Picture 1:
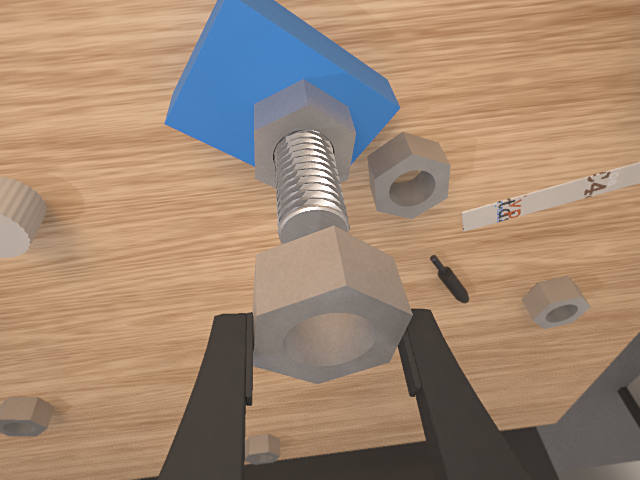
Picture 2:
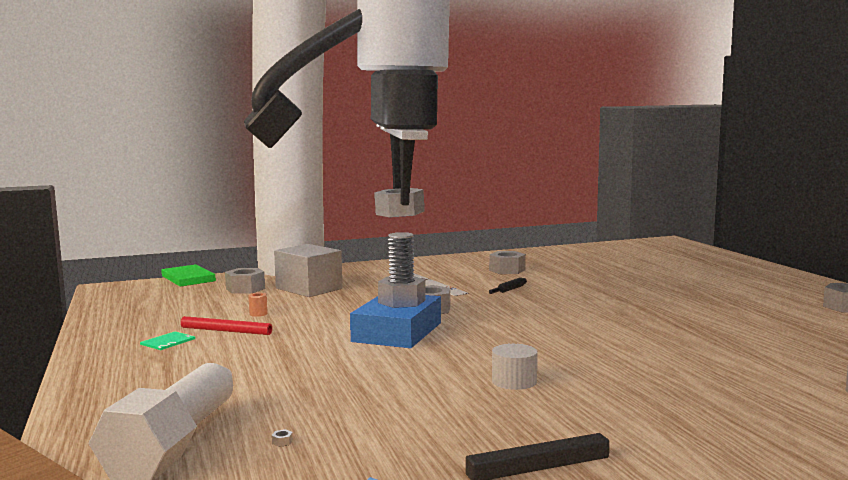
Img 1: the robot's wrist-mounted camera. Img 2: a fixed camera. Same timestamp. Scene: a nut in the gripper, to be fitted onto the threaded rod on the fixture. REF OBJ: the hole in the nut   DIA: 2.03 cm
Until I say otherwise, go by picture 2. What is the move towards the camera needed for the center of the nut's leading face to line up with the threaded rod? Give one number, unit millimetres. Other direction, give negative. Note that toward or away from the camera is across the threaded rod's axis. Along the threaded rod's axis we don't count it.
0
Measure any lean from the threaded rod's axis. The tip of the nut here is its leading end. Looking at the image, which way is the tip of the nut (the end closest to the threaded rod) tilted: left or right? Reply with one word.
right
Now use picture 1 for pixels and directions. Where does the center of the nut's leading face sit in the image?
x=320, y=281
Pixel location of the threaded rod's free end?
x=314, y=234
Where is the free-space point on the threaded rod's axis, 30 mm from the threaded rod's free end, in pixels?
x=327, y=331
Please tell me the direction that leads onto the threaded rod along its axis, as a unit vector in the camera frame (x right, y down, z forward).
[-0.10, -0.72, 0.69]
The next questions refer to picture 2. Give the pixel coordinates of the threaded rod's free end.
x=400, y=234
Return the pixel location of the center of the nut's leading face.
x=400, y=213
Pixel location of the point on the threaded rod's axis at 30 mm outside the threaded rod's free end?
x=400, y=195
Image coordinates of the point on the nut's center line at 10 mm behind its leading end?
x=399, y=200
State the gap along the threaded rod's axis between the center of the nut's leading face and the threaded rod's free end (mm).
16
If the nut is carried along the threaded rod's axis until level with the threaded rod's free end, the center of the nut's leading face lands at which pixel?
x=400, y=234
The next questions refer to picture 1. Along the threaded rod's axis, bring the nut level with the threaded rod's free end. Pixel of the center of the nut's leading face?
x=314, y=234
